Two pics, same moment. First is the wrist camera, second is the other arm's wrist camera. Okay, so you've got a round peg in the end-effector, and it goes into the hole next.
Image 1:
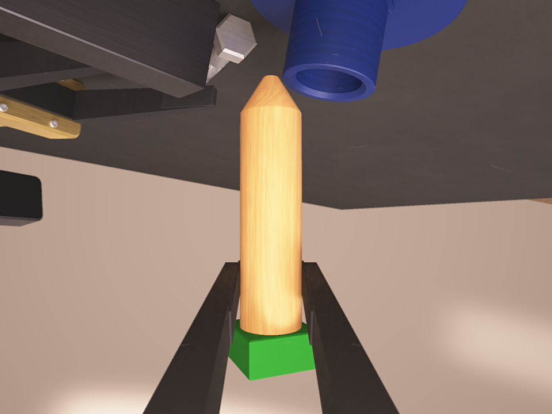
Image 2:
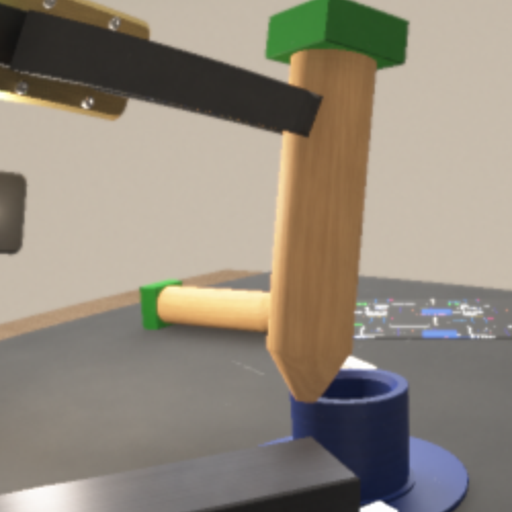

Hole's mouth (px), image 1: (327, 85)
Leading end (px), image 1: (270, 78)
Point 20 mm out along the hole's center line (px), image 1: (319, 133)
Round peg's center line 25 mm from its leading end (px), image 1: (270, 140)
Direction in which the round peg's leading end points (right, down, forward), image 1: [0.00, -1.00, 0.02]
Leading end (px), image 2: (306, 400)
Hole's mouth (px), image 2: (349, 384)
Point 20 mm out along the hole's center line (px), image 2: (347, 321)
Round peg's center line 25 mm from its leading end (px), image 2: (312, 313)
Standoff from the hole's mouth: 1.7 mm
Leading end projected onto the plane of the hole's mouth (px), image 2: (306, 405)
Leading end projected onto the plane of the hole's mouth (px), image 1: (271, 74)
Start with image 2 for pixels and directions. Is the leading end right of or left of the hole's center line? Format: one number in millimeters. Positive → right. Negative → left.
-13.0
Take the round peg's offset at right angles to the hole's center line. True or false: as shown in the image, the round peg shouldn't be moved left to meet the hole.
True
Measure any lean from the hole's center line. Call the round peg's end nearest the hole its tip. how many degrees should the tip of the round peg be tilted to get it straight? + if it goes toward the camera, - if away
-8°
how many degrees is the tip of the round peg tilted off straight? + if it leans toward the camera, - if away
+8°
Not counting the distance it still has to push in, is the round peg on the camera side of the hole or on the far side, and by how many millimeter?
On the camera side, 18.9 mm.
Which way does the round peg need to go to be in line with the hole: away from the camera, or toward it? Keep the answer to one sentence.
It needs to go away from the camera.
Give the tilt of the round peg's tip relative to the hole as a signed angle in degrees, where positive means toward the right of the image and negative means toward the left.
-6°
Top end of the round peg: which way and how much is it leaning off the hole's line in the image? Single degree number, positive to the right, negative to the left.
6°
